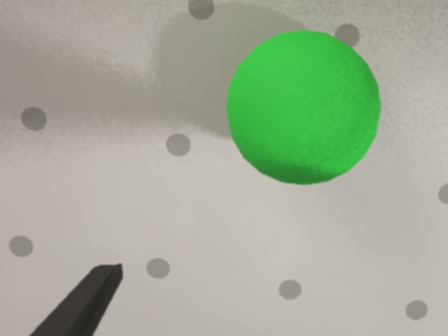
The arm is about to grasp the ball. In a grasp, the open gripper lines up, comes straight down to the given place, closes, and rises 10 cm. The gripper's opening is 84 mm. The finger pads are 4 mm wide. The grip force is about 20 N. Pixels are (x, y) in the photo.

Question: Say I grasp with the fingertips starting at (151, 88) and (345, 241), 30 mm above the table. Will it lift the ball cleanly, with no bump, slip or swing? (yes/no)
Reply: no
